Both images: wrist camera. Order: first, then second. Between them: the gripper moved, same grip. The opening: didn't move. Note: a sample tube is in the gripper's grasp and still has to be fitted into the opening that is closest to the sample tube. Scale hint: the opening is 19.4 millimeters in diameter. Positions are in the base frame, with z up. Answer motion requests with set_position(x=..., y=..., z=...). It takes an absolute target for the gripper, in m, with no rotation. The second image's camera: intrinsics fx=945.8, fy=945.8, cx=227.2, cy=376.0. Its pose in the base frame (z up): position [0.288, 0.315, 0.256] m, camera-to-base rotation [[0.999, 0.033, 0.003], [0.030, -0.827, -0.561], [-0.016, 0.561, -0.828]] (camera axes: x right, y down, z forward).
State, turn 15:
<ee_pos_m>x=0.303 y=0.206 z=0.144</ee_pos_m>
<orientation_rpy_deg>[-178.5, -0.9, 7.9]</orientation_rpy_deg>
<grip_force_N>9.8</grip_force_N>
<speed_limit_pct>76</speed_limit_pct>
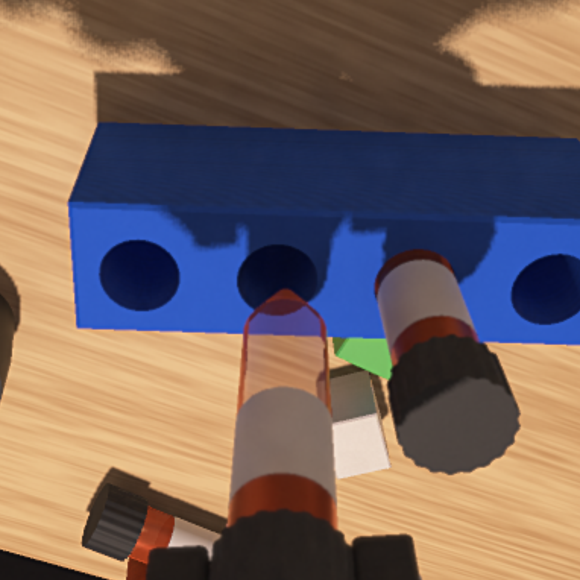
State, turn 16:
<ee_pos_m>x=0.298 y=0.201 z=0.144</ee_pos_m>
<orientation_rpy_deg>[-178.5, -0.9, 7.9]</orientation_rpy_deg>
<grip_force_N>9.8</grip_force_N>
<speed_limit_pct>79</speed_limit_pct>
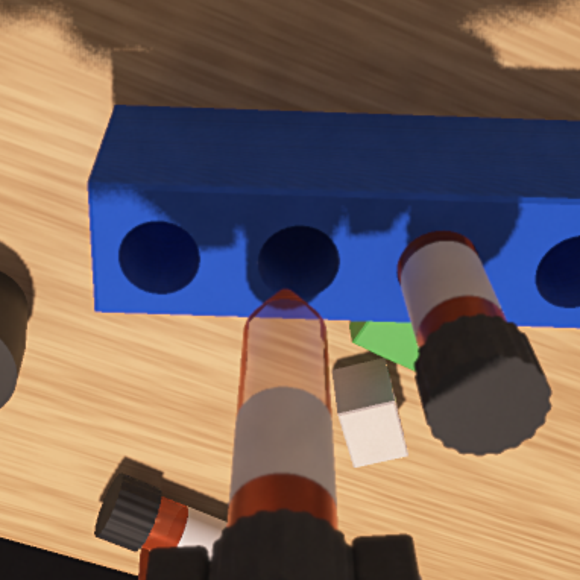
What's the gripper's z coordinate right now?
0.144 m
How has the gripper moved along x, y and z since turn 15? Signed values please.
x=-0.005 y=-0.005 z=0.000
